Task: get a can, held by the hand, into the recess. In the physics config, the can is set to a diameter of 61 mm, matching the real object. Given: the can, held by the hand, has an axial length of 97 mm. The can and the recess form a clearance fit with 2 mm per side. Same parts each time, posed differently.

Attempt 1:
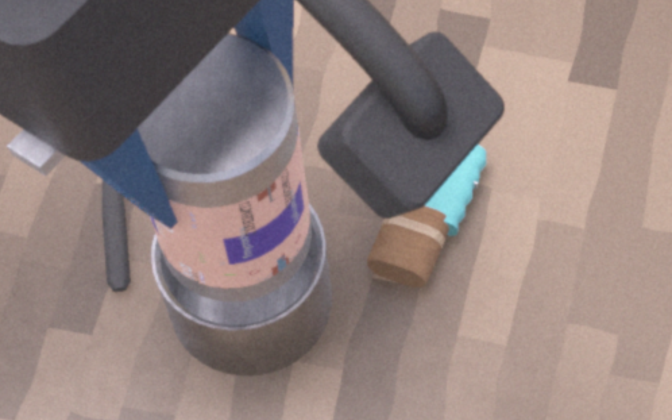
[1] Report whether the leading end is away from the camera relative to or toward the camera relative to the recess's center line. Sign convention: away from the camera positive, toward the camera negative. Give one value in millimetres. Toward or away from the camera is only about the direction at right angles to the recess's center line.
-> +1.4

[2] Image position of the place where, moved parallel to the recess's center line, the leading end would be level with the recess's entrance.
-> [239, 247]

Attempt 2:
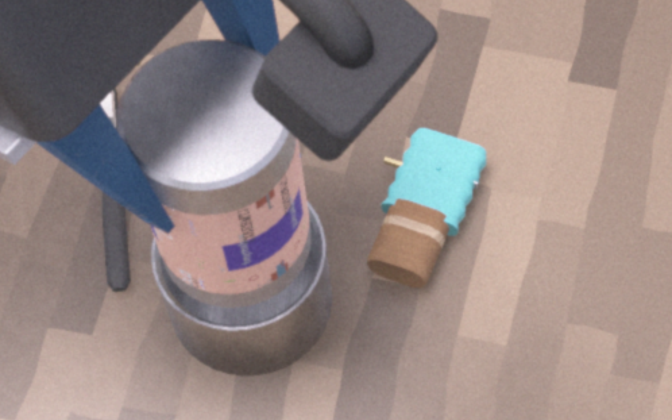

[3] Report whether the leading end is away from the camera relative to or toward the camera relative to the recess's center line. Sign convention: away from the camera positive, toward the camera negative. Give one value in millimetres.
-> 0.0

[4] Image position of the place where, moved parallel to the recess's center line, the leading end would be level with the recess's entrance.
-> [238, 250]
